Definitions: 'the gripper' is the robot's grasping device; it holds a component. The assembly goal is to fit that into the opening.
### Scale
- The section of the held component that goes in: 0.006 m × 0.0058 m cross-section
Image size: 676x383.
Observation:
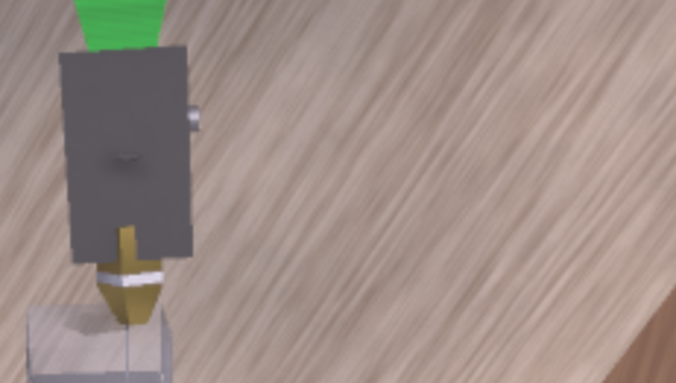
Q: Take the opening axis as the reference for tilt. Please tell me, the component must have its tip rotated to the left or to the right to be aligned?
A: To the left.
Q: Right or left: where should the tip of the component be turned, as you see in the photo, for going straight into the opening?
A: left
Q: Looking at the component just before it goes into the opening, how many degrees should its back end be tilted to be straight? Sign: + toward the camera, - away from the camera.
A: +6.0°
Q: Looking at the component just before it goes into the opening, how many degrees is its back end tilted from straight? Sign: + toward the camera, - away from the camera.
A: -6.0°
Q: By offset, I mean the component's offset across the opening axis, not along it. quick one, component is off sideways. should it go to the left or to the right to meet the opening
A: to the left
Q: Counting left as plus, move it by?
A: 3.4 mm
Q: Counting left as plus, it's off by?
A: -3.4 mm
